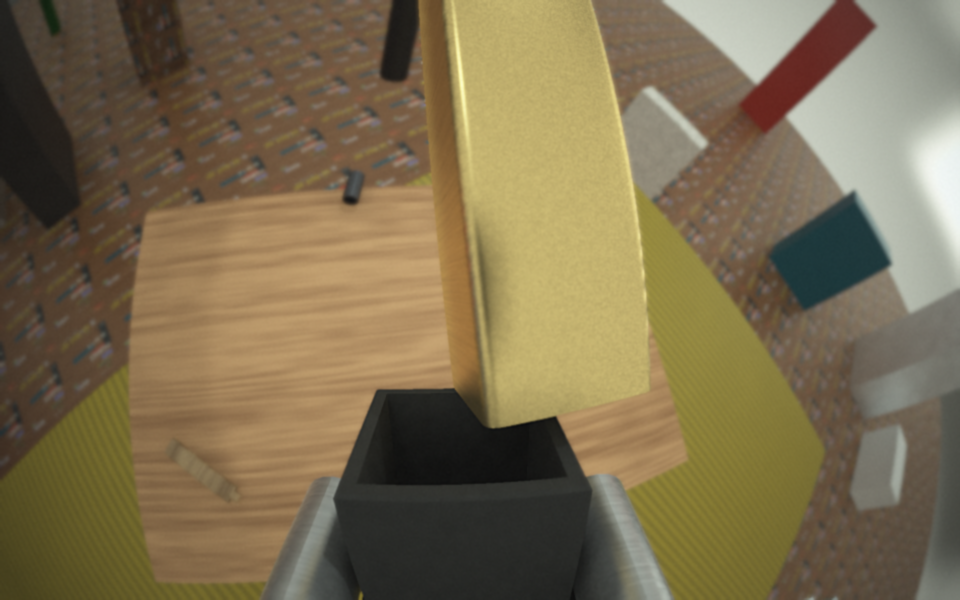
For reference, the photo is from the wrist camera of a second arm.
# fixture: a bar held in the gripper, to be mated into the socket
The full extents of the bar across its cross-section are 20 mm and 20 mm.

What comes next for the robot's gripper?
Tilt the bar's rear end 6° right and 10° to the near side, pivoting on its tip. Twist it 11° clockwise, as seen from its rear end. Move the bar 10.0 mm left and 5.2 mm to the near side. Then slide it straight in.
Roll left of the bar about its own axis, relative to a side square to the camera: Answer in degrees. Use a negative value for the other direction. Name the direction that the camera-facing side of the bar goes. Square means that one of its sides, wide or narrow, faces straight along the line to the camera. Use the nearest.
-22
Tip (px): (543, 388)
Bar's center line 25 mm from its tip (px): (523, 189)
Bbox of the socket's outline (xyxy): [356, 389, 568, 483]
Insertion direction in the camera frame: [0.01, 0.98, 0.22]
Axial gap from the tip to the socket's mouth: 3.1 mm
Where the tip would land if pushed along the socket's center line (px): (542, 410)
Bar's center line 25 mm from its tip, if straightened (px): (548, 183)
